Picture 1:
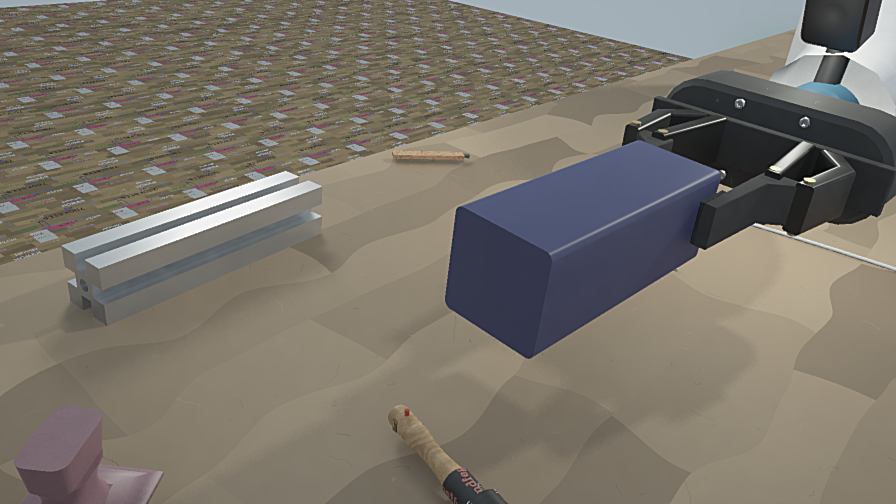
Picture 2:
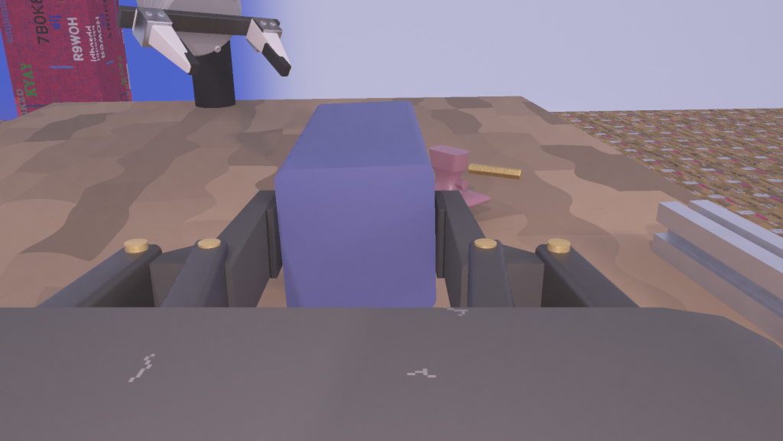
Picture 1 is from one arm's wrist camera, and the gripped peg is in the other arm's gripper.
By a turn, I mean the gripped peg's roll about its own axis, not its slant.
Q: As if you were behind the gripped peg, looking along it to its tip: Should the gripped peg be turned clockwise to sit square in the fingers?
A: yes
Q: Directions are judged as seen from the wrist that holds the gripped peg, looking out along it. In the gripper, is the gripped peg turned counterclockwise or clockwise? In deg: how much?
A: counterclockwise, 2°
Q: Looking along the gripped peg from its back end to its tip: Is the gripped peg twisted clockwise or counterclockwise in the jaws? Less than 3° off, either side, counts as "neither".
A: neither
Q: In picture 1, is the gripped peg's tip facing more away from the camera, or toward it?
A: toward
